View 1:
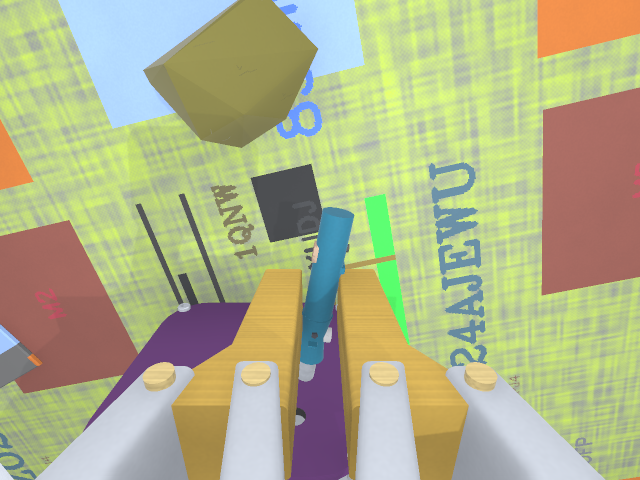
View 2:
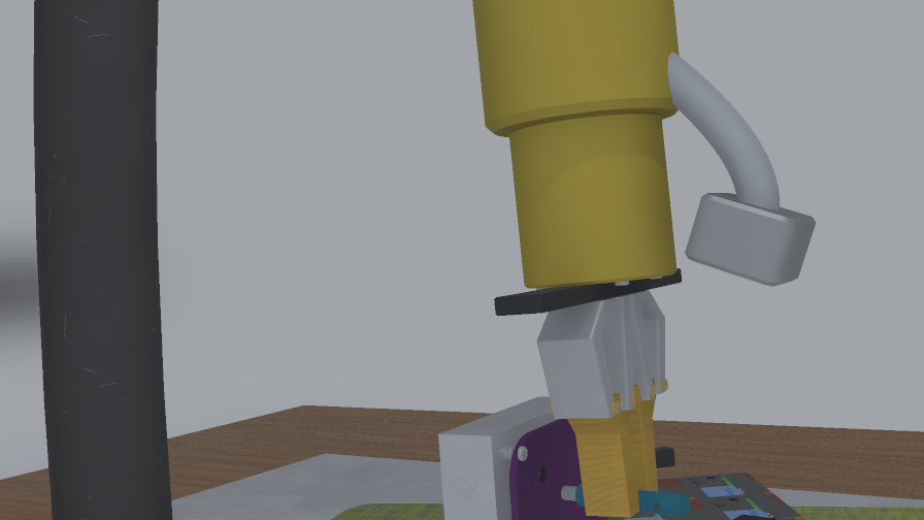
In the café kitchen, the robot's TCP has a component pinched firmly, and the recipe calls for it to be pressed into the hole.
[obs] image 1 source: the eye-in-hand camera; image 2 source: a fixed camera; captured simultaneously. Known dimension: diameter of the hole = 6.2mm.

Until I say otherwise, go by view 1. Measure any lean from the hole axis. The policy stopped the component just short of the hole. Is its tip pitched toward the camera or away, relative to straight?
Its tip is pitched away from the camera.

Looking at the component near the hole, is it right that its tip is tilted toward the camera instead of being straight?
No

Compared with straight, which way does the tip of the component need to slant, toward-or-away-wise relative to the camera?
Toward the camera

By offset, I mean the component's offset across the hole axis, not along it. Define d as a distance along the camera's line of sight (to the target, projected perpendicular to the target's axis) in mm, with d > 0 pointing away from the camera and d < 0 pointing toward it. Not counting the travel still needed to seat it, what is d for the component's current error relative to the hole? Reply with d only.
6

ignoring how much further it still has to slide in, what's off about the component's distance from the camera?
it's too far

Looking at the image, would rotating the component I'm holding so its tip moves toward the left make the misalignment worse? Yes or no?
Yes

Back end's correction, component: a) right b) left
b

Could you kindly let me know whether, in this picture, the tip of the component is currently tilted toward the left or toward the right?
The tip is tilted toward the left.

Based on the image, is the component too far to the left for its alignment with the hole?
No

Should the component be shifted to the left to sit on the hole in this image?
Yes
